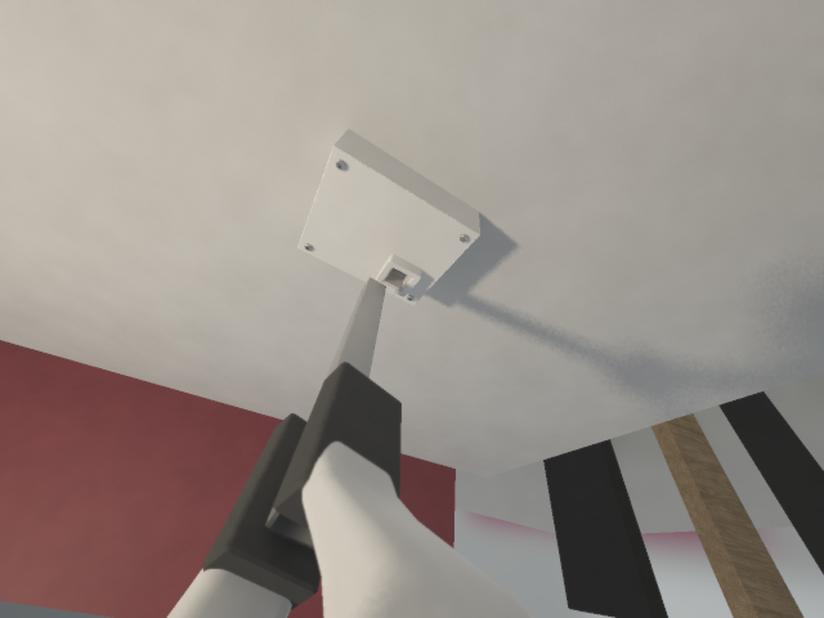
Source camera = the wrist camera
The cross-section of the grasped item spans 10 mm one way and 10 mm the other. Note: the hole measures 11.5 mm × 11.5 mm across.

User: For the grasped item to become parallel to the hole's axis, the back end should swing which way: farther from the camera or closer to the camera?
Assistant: Farther

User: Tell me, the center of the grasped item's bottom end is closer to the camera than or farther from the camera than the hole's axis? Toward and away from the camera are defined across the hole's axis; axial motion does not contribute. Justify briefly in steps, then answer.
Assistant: Tip at (373, 289), hole at (397, 280)
Gap along the axis ≈ 13.1 mm
Pushed straight in, it lands at (378, 272)
Its miss has a component of 2.2 px closer to the camera
Scale that way ≈ 1.33 px/mm
Offset = 2.2 / 1.33 = 1.7 mm
Final answer: Closer

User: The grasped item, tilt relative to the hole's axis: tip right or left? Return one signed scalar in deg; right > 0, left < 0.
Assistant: -1

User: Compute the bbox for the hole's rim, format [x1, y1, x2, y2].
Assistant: [383, 269, 411, 290]

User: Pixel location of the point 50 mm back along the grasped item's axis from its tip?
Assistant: (358, 338)

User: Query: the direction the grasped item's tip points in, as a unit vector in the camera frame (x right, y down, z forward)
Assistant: [0.00, -0.36, 0.93]

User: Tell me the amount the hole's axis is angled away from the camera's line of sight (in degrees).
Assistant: 44°

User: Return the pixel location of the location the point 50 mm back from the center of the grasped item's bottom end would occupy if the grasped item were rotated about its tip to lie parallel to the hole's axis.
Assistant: (345, 377)
